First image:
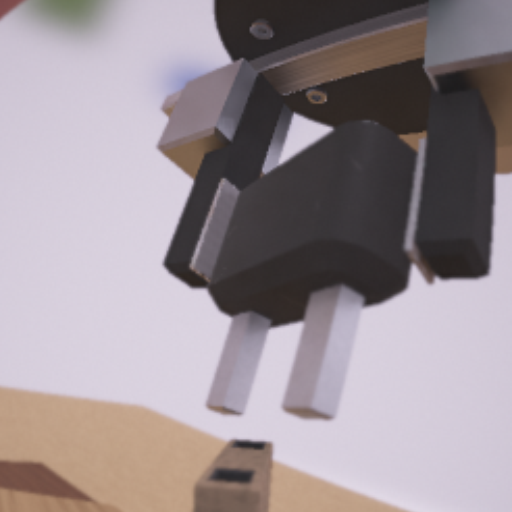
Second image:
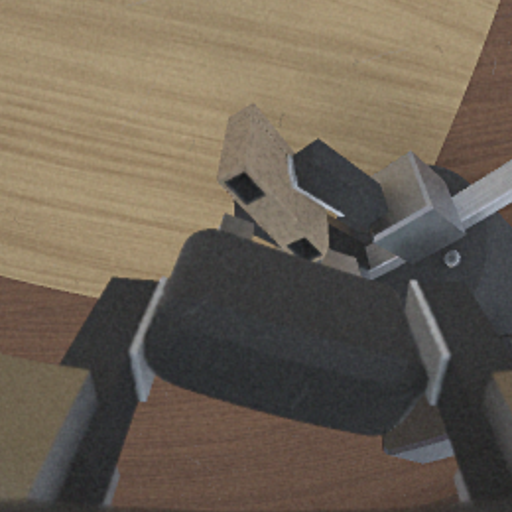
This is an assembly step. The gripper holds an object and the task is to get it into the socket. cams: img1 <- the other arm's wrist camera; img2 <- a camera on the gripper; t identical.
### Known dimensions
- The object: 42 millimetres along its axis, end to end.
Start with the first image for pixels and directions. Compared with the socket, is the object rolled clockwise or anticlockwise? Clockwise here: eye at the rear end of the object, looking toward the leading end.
anticlockwise
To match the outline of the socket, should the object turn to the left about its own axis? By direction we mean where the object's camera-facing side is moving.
yes
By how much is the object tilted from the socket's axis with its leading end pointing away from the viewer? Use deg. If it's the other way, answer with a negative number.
-15
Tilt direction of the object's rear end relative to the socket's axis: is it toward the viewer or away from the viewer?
away
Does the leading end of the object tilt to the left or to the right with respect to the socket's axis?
left
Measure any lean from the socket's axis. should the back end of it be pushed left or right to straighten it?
left
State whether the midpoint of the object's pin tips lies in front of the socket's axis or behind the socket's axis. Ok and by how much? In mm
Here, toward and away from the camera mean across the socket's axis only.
in front, 1.3 mm
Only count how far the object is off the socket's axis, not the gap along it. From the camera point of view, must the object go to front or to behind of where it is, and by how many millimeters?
To behind, 1.3 mm
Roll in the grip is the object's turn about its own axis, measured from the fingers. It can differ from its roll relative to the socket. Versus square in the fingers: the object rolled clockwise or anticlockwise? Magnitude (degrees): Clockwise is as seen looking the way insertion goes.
clockwise, 20°
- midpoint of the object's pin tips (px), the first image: [259, 414]
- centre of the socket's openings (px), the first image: [242, 457]
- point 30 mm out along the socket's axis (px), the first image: [253, 251]
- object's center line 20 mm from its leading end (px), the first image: [295, 287]
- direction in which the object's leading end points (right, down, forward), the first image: [-0.29, 0.92, -0.26]
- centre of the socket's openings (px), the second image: [276, 221]
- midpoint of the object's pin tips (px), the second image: [287, 243]
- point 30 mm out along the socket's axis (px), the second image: [272, 343]
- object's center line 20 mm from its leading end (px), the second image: [288, 298]
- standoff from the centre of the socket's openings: 6.7 mm
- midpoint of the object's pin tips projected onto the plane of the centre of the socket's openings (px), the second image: [288, 220]
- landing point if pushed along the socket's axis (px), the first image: [256, 460]
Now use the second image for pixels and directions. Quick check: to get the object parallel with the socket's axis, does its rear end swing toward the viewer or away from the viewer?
away
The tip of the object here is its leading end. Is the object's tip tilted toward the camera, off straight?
No.
